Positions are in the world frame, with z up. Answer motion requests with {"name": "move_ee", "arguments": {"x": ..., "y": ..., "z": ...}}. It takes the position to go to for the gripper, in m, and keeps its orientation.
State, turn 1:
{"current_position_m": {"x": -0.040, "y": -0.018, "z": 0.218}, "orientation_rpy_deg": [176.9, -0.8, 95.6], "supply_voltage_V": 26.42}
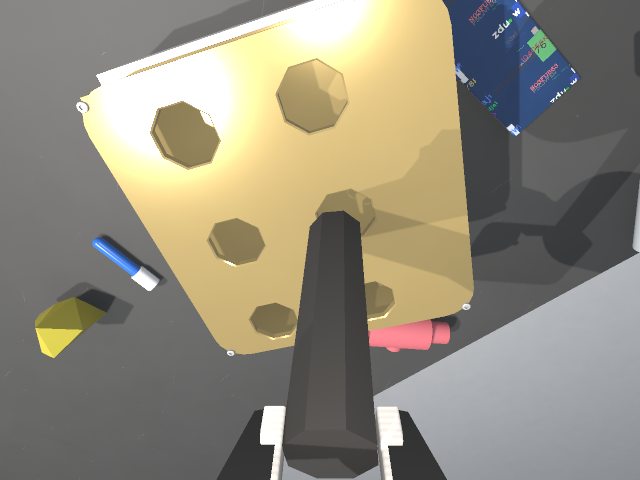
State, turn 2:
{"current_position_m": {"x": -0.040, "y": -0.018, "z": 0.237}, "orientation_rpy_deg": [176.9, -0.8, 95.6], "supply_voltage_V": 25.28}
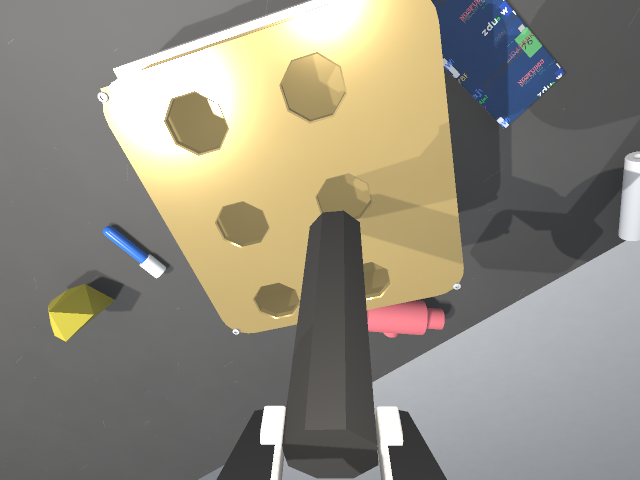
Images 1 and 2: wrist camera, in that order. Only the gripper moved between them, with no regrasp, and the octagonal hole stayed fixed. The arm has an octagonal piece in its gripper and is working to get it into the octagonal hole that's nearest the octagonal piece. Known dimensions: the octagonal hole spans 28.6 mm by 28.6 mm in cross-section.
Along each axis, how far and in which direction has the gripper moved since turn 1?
{"x": 0.000, "y": 0.000, "z": 0.019}
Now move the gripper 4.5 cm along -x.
{"name": "move_ee", "arguments": {"x": -0.085, "y": -0.018, "z": 0.237}}
